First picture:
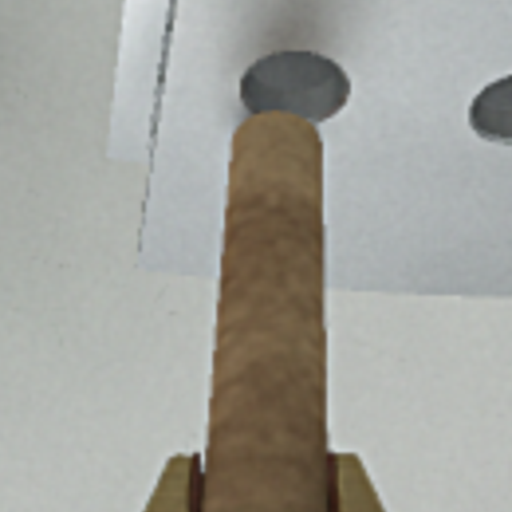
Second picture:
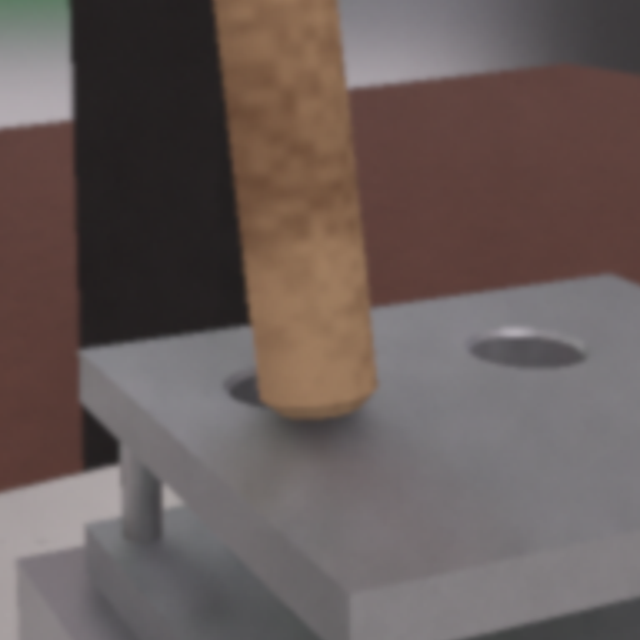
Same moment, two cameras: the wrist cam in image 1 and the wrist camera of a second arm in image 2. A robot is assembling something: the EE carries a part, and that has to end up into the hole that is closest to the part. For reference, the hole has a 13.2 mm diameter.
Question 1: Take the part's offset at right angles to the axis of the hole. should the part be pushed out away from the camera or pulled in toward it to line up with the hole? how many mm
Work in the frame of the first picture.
pulled in toward the camera, 8.7 mm

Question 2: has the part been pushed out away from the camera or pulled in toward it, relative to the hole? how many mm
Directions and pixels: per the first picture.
pushed out away from the camera, 8.7 mm

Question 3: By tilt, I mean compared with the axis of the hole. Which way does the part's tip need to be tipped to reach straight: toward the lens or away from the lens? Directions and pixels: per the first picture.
Toward the lens, by 9°.

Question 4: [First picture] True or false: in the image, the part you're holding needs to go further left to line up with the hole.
False

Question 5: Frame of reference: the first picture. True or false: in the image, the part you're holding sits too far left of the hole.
True

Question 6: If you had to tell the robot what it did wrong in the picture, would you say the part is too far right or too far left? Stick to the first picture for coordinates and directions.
I'd say it's too far left.
